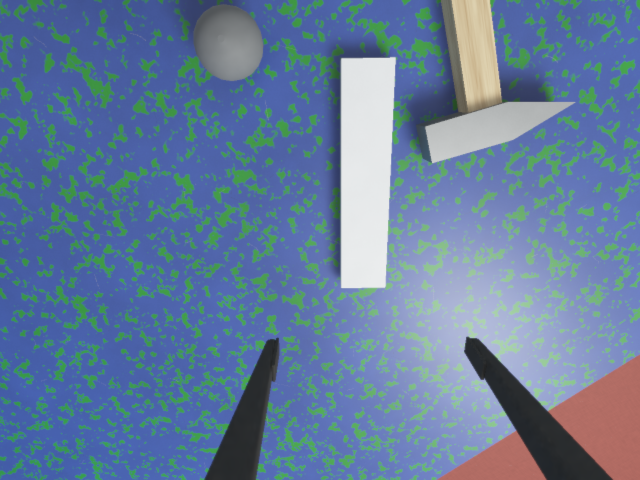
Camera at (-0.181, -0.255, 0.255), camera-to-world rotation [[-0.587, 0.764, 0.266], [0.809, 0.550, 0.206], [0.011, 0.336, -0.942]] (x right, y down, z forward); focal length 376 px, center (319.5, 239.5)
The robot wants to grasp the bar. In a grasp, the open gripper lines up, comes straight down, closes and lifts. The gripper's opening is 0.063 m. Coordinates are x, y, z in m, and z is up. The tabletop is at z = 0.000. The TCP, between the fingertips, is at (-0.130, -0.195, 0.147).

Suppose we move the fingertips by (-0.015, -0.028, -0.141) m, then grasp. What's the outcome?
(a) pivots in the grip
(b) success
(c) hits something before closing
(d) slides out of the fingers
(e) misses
c

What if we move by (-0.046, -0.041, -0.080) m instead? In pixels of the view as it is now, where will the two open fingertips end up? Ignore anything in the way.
(277, 138) and (406, 138)
